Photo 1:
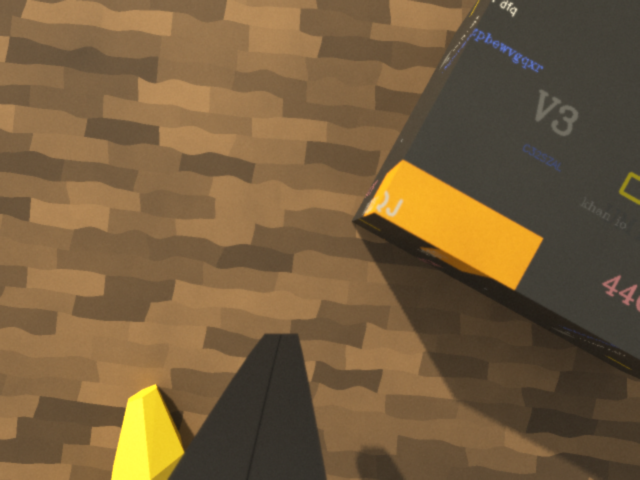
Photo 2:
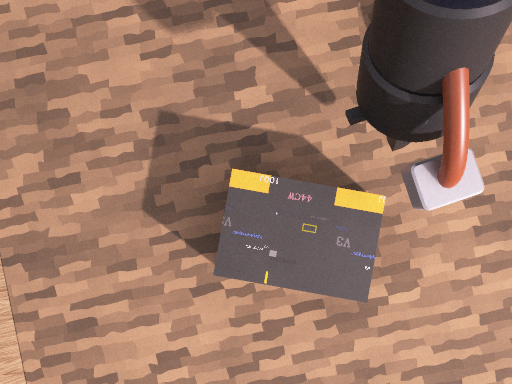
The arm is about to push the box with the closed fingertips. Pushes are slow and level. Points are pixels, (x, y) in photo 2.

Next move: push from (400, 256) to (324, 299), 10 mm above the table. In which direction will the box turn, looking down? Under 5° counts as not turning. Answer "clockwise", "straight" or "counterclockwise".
clockwise
